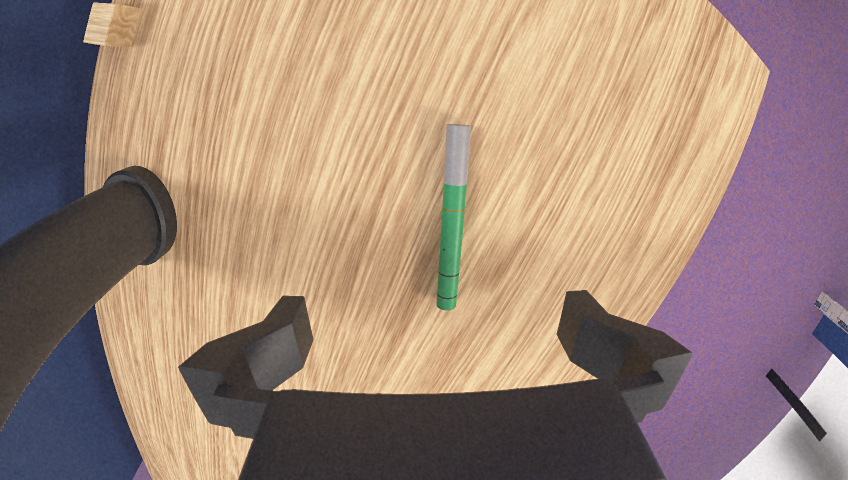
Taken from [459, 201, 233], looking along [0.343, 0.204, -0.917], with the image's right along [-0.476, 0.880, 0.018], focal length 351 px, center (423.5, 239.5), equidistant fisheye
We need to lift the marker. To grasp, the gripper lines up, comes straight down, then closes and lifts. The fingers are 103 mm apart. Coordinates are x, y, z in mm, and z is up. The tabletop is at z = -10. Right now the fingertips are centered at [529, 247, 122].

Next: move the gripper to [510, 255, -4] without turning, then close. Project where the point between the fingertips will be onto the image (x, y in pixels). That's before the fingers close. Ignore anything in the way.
[451, 196]

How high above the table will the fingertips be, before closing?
6 mm

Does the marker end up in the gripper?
Yes

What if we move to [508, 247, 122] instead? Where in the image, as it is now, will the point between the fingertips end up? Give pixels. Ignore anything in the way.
[464, 280]

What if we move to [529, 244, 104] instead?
[428, 294]

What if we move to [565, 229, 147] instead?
[352, 405]

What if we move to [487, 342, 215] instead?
[767, 473]
